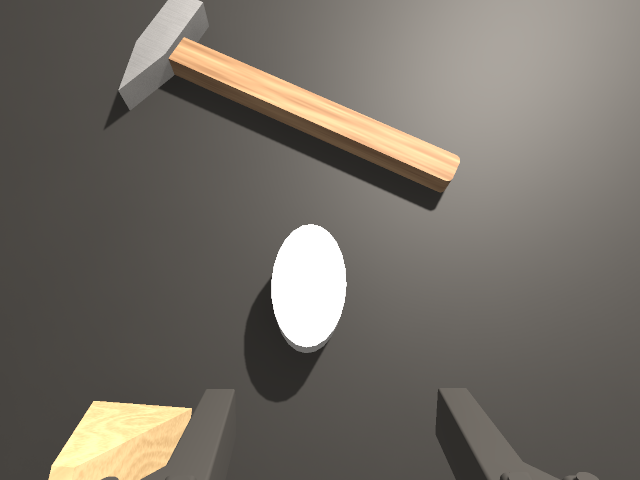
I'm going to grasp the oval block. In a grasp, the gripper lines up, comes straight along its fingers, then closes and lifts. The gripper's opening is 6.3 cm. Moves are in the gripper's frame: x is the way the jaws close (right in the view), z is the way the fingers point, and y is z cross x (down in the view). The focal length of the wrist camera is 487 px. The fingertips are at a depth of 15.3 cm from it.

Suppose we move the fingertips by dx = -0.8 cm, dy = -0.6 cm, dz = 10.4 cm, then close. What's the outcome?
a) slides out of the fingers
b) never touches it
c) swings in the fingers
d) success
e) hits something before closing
b
